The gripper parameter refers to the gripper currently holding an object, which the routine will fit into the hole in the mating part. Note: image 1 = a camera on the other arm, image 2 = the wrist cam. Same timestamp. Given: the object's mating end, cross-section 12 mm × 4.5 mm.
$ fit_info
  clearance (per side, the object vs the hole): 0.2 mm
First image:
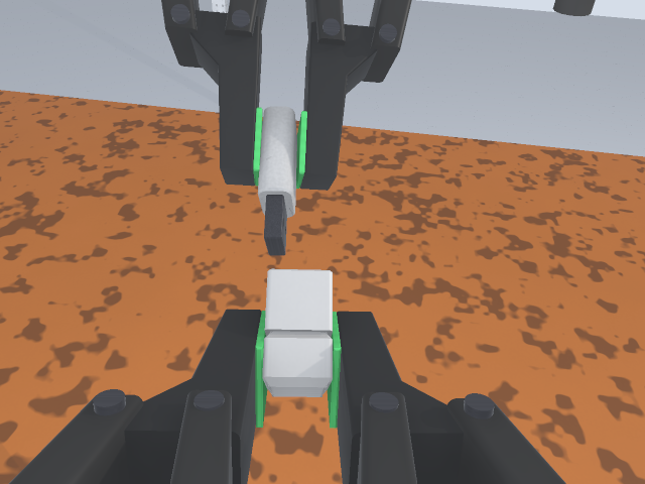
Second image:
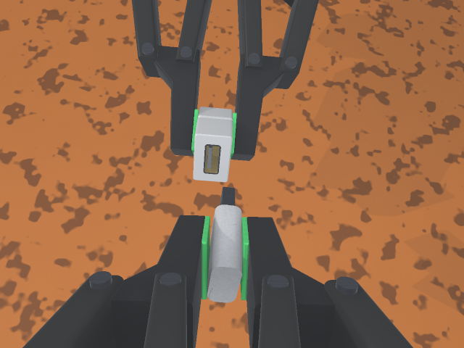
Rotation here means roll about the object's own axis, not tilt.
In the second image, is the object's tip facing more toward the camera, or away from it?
Away
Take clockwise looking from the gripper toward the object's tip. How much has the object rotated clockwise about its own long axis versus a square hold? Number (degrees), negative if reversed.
+7.1
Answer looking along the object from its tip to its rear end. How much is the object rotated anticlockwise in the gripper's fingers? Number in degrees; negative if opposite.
+7.1
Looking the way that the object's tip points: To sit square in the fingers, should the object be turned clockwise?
No
